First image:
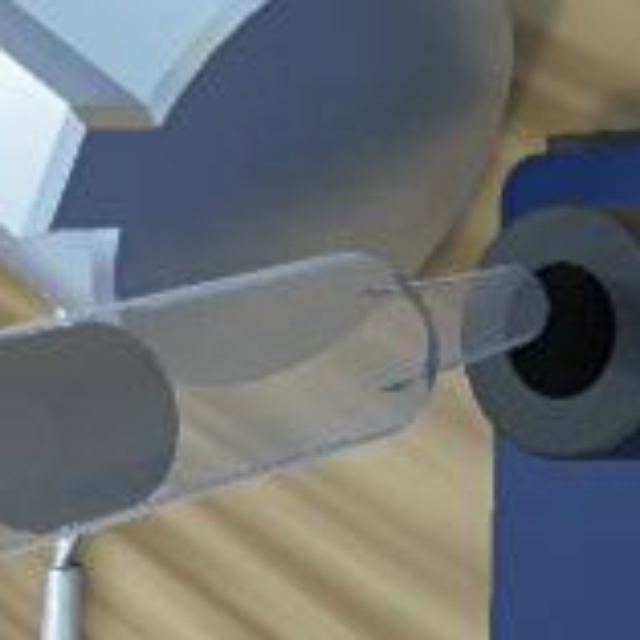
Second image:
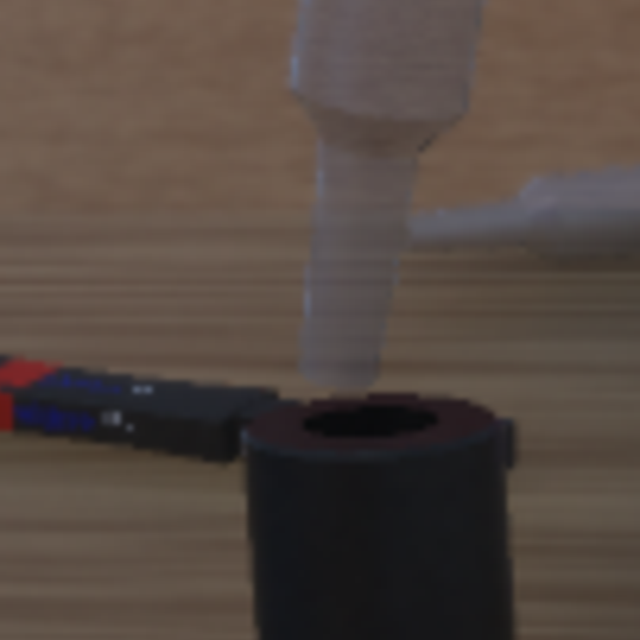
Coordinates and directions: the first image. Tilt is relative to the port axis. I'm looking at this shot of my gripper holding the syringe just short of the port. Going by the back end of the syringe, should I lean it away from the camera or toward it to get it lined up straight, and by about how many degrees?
Away from the camera, 10°
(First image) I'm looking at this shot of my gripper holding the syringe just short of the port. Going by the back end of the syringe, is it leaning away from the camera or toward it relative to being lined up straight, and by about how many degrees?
Toward the camera, 10°
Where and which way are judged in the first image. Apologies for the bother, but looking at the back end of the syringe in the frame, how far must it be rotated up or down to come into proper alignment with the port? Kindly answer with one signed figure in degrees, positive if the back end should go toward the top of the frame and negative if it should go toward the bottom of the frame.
+9°
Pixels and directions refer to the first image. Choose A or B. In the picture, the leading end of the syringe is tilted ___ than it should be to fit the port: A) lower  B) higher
B
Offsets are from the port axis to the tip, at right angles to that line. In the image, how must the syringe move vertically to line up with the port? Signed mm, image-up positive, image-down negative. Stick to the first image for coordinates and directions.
-1.4 mm
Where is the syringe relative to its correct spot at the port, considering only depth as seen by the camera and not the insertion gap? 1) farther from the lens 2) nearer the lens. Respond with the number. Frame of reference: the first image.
1
